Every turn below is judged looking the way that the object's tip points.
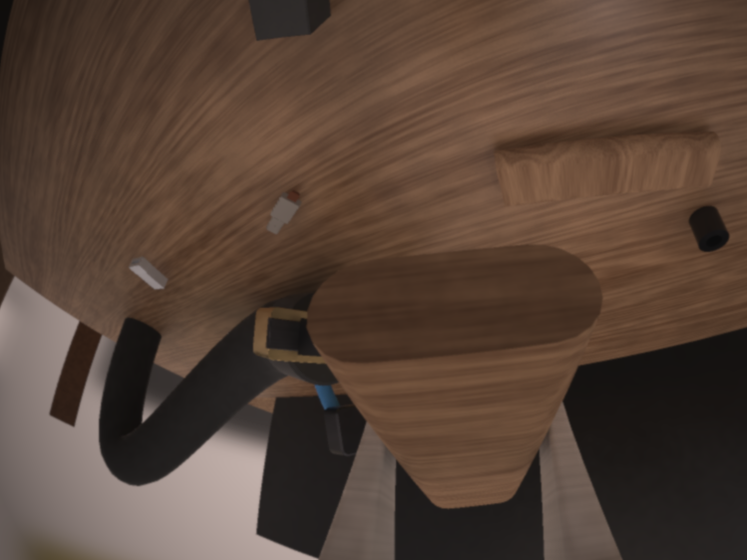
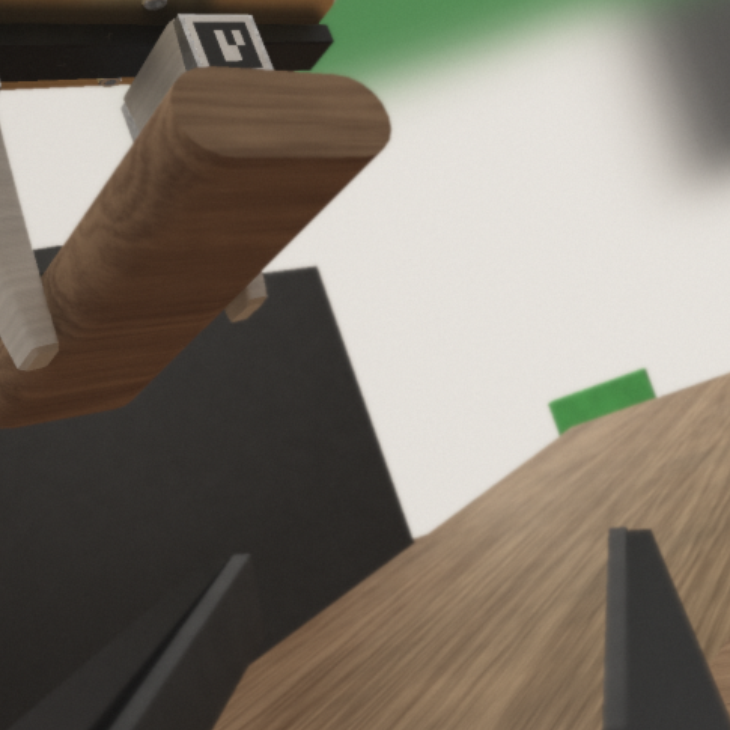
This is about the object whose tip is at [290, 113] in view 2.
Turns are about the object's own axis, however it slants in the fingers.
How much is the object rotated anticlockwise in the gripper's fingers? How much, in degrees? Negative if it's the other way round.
5
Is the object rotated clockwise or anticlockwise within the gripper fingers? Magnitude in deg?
5° anticlockwise
